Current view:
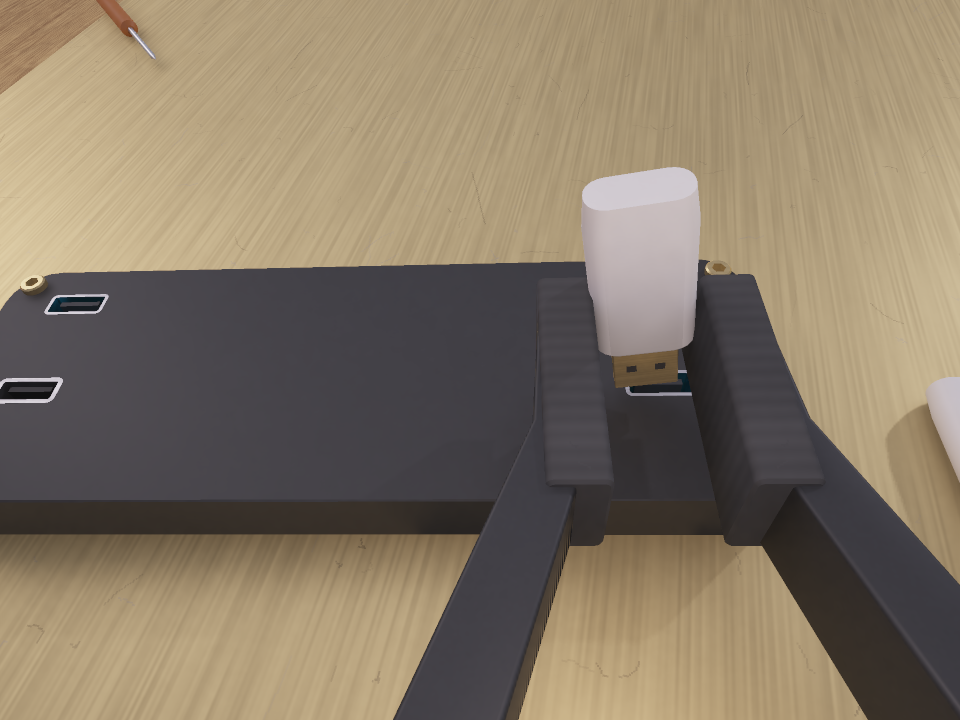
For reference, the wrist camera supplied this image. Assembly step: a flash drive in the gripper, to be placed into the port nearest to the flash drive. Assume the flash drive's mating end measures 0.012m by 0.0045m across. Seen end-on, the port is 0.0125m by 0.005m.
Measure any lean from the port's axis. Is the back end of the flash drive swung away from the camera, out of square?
No
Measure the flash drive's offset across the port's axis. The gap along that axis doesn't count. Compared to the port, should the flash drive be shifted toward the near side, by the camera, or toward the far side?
Toward the far side, 2.9 mm.
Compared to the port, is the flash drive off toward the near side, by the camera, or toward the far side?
Toward the near side, 2.9 mm.
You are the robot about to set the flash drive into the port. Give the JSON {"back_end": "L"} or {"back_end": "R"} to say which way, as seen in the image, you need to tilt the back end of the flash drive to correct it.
{"back_end": "R"}
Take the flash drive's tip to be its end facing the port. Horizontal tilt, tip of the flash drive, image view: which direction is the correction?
Left
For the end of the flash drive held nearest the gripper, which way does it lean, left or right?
left
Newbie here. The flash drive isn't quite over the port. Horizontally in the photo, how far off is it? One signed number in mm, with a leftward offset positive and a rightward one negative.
+3.1 mm
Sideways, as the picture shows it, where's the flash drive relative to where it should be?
Too far left
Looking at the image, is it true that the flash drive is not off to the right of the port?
Yes
